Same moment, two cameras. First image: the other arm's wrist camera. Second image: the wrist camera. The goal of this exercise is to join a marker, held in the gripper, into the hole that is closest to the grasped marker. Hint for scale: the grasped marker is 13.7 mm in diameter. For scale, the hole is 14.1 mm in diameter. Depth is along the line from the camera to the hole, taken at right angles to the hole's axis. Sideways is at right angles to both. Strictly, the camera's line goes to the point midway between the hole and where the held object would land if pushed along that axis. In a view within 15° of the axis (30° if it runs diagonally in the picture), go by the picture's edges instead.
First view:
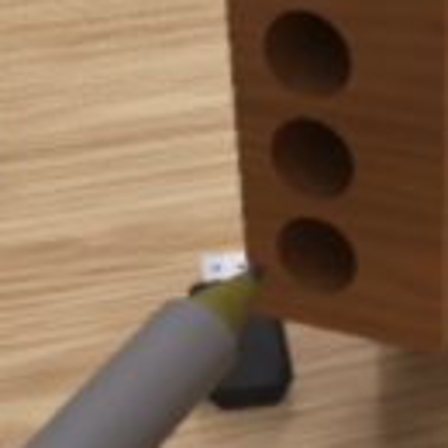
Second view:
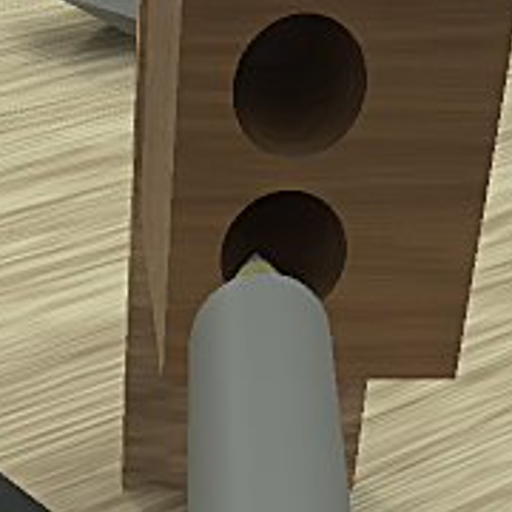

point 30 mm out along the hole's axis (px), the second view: (316, 365)
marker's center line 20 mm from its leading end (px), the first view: (194, 338)
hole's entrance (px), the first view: (316, 255)
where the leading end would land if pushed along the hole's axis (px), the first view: (290, 233)
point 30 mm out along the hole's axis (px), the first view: (233, 358)
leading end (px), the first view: (261, 267)
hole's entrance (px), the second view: (283, 256)
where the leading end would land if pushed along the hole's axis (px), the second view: (246, 226)
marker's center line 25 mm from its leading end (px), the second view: (260, 367)
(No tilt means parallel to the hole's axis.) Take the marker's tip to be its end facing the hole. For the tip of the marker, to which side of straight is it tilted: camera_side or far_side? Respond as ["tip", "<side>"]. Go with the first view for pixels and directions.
["tip", "camera_side"]
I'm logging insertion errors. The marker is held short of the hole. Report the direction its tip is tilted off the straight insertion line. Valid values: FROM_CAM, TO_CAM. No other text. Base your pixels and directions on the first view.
TO_CAM
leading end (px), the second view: (255, 261)
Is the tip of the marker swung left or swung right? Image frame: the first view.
It's swung right.
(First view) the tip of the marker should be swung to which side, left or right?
left
